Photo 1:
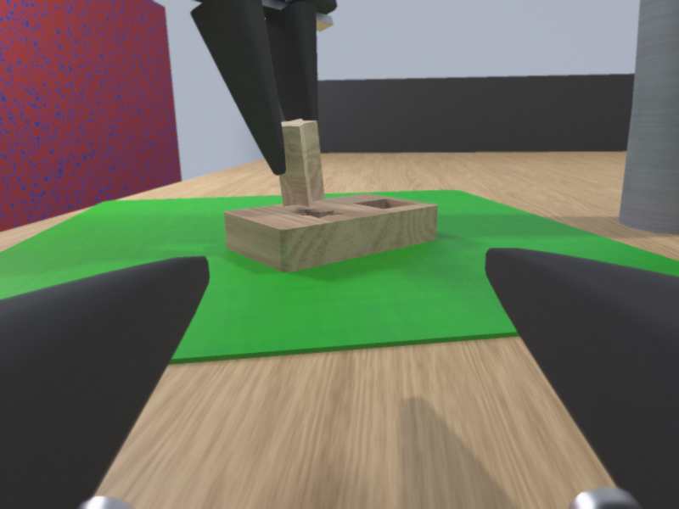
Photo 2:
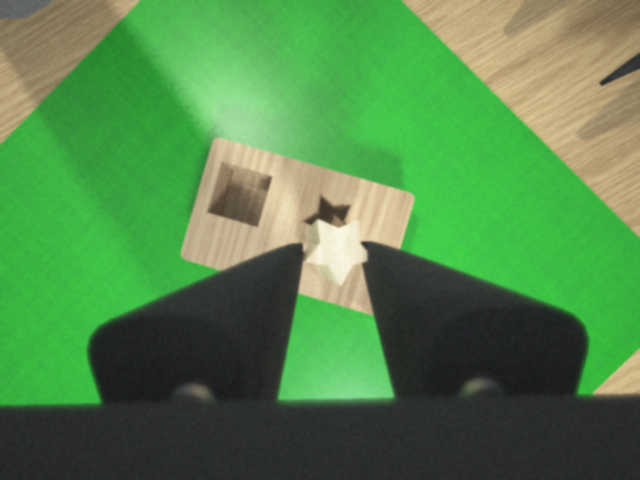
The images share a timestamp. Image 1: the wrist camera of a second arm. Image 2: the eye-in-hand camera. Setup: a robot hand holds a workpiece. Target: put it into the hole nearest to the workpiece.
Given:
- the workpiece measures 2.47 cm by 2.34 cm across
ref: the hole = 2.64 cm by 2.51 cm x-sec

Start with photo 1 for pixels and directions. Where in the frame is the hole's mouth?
(319, 213)

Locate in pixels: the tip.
(302, 200)

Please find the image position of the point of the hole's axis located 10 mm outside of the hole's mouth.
(318, 194)

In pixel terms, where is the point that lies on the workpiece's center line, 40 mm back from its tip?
(293, 129)

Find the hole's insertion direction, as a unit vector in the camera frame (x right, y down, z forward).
[0.01, 0.96, 0.26]

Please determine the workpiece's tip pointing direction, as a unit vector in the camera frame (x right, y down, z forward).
[0.09, 0.90, 0.43]

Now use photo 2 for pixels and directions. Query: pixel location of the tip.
(321, 250)

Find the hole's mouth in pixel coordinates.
(329, 220)

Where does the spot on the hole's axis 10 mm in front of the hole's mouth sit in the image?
(329, 219)

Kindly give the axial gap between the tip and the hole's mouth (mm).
5.2 mm

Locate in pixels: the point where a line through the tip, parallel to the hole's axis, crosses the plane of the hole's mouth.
(321, 250)

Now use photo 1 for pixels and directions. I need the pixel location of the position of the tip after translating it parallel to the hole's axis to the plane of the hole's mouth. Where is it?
(302, 209)

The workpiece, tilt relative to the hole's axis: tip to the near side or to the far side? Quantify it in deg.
far side, 10 degrees

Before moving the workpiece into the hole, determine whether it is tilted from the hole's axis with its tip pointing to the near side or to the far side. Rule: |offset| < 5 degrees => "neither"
far side

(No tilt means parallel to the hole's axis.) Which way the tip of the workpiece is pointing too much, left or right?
It points too much to the right.

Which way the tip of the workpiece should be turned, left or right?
It should be turned to the left.

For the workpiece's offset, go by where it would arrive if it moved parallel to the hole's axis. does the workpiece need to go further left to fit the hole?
no

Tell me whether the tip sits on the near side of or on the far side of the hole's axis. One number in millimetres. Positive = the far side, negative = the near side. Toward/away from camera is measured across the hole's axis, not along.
+13.0

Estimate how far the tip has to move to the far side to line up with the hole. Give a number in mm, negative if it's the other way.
-13.0

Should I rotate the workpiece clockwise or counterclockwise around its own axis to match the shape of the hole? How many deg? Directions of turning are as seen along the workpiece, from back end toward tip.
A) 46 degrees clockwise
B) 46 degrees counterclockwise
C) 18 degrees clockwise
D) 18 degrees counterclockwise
C

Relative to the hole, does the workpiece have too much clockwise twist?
No.

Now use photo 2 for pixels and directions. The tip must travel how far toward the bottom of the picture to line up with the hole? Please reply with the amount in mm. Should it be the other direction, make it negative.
-15.4

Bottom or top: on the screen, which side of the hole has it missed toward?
bottom

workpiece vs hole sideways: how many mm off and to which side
4.2 mm, left

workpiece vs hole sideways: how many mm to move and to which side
4.2 mm, right

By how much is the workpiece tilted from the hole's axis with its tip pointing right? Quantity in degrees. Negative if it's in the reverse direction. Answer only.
-11

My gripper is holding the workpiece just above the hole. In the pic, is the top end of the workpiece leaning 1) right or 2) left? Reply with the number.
1
